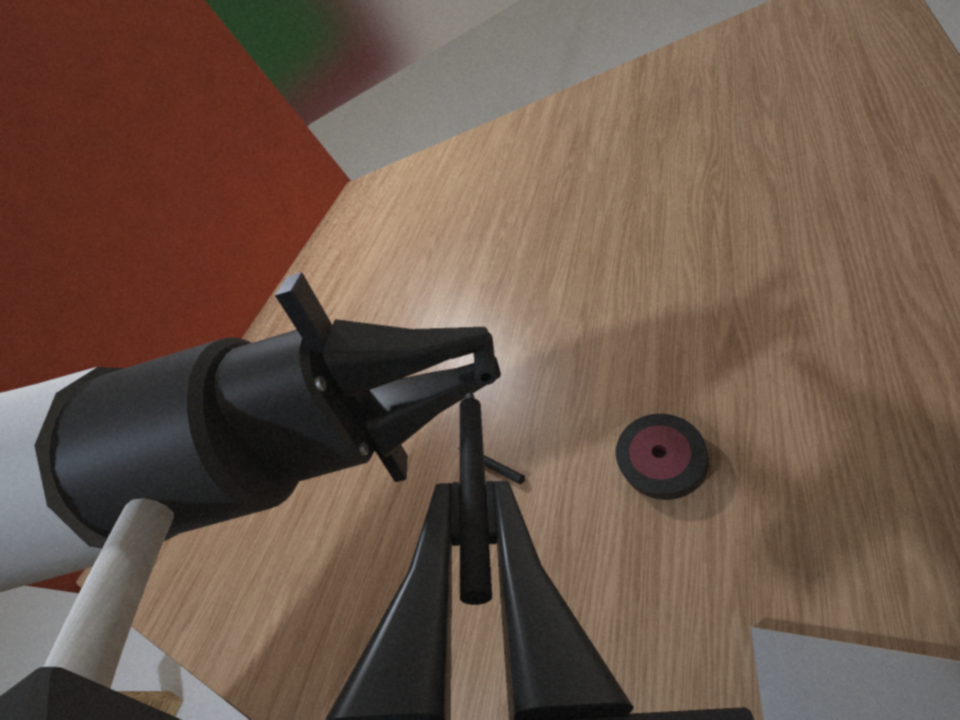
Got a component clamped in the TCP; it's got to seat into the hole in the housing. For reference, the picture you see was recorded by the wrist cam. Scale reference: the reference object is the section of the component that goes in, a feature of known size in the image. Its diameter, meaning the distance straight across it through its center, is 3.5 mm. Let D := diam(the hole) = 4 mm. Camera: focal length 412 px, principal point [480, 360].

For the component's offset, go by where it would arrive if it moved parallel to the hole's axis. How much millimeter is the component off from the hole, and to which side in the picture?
6.1 mm to the left
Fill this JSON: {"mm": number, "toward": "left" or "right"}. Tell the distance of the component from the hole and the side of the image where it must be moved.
{"mm": 6.1, "toward": "right"}
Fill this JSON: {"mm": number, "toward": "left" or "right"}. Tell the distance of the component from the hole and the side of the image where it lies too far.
{"mm": 6.1, "toward": "left"}
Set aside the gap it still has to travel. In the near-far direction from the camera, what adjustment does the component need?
Move it nearer the camera.
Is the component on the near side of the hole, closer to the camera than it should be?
No
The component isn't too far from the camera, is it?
Yes, it is.
